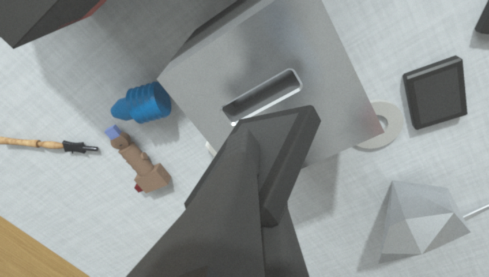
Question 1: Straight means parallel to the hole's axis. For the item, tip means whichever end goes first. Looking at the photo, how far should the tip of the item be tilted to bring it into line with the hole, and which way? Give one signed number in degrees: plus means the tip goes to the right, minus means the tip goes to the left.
-22°

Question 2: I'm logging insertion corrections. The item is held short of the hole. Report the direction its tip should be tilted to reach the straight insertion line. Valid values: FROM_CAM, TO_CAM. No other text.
FROM_CAM

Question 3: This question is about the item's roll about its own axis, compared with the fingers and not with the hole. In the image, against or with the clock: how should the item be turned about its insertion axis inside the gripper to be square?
against the clock

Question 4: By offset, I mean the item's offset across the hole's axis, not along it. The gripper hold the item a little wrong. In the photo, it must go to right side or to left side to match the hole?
Left side

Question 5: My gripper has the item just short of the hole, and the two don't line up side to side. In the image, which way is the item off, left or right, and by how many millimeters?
Right, 8 mm

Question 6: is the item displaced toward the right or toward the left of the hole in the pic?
toward the right

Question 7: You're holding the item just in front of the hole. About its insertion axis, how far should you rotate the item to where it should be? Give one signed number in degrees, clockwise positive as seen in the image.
-2°
